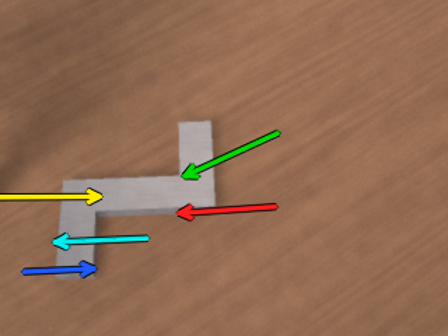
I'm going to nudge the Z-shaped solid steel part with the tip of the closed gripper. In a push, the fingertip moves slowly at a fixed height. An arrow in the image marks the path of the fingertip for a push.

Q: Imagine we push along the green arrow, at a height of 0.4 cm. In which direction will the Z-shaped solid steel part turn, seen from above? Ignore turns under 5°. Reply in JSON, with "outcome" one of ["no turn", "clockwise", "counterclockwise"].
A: {"outcome": "no turn"}
